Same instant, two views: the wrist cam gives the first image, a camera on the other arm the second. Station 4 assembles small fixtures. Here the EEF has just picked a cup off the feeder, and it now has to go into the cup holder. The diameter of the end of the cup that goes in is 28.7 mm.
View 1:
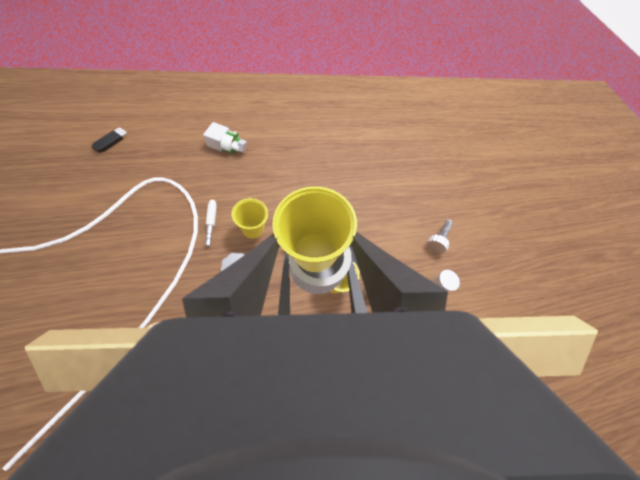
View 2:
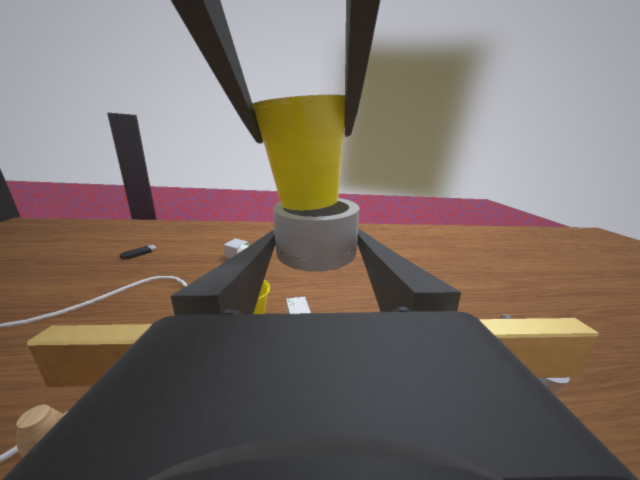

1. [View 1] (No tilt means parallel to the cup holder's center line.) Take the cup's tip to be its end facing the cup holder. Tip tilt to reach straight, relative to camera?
2° toward the camera.
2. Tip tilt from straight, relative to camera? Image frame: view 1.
2° away from the camera.
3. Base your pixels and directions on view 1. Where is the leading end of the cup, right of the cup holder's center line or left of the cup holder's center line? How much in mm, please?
4 mm left
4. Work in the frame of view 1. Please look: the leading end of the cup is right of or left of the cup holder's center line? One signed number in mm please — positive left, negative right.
+4
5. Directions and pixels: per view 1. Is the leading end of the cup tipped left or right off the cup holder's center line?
Right
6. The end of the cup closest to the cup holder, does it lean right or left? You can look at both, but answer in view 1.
It leans right.
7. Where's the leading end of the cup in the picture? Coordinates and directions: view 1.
(315, 251)
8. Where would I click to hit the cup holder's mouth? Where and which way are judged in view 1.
(320, 255)
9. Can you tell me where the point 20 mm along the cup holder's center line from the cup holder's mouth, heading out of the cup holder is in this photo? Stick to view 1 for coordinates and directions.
(322, 243)
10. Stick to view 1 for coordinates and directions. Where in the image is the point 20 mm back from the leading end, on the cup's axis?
(315, 240)
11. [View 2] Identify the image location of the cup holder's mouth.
(316, 206)
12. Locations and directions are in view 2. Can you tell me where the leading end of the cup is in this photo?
(309, 201)
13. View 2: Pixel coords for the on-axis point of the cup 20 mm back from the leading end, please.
(305, 160)
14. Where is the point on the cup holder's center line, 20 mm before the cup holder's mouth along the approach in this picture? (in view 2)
(315, 165)
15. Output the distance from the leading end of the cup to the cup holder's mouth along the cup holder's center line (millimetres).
2
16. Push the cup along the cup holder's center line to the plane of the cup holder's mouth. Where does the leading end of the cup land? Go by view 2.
(309, 205)
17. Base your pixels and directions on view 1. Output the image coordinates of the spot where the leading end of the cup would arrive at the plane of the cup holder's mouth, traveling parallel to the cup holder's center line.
(315, 252)
